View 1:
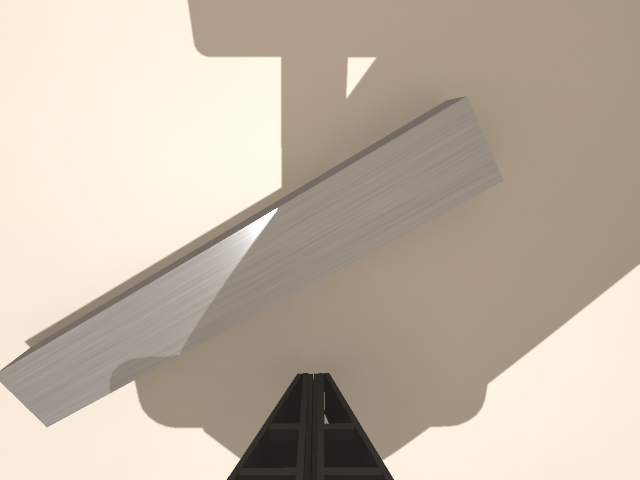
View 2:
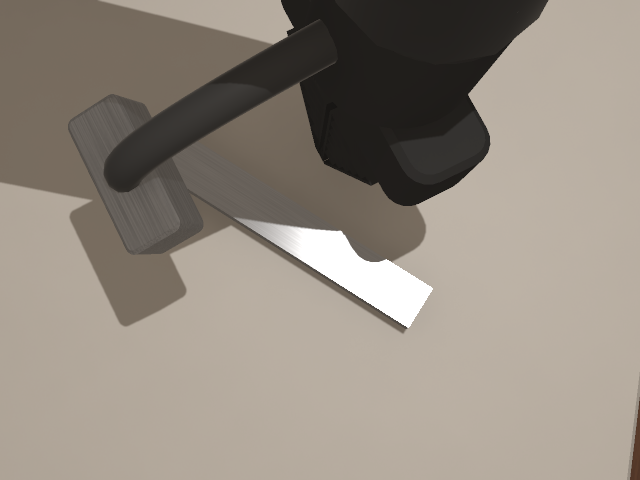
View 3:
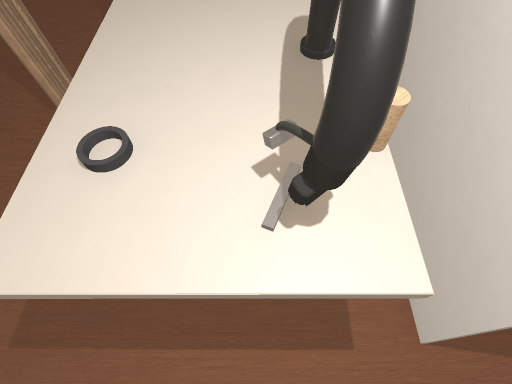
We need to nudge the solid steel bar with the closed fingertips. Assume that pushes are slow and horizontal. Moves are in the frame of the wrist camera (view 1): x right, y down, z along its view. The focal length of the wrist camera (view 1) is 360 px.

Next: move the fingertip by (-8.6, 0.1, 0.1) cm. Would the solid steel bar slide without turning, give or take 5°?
No.
